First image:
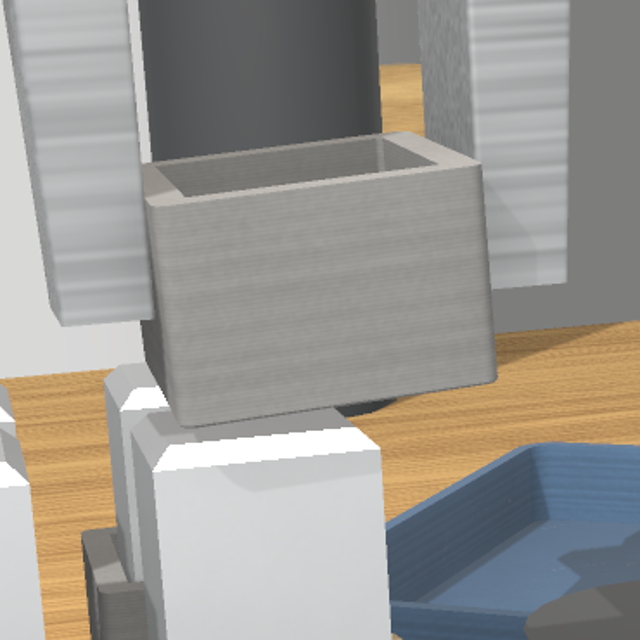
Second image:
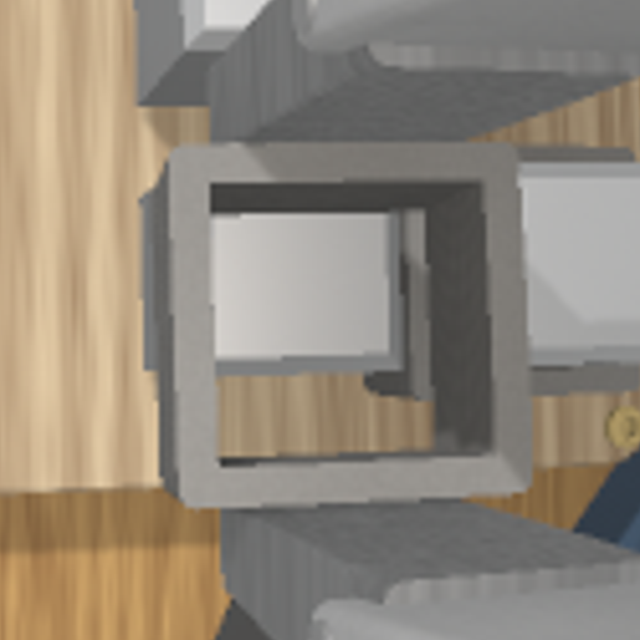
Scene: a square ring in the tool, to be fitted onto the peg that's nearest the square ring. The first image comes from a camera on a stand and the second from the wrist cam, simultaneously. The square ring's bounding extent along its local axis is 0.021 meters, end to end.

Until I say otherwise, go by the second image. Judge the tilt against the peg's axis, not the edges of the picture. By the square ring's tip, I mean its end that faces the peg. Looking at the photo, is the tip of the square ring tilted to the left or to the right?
To the right.

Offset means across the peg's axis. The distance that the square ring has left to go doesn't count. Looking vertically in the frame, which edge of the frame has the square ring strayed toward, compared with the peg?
The bottom edge

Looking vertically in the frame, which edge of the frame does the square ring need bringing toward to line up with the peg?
The top edge

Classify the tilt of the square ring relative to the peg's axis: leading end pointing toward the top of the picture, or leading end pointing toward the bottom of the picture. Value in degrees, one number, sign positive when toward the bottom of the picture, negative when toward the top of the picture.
3

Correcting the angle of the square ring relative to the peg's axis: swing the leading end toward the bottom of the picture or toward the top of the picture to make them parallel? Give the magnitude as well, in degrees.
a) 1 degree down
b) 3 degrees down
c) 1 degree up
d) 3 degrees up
d

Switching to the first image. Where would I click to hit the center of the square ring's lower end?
[312, 371]

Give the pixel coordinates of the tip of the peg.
[248, 419]

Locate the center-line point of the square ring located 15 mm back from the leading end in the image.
[297, 228]

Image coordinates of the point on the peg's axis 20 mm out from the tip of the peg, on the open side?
[234, 226]

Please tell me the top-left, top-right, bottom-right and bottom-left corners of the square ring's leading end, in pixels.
[144, 360], [423, 320], [502, 383], [181, 431]

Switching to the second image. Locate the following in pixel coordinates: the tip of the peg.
[301, 266]

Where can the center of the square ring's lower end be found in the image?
[311, 333]

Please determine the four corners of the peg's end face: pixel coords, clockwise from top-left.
[210, 178], [384, 177], [389, 353], [215, 358]

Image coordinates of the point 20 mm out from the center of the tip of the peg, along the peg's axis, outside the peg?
[352, 256]

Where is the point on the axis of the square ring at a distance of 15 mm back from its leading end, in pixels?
[340, 325]

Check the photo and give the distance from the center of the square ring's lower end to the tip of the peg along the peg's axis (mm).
4

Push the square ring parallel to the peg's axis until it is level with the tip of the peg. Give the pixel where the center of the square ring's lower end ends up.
[301, 333]

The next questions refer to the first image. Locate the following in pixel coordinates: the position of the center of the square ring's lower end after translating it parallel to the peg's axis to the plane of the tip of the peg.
[315, 413]
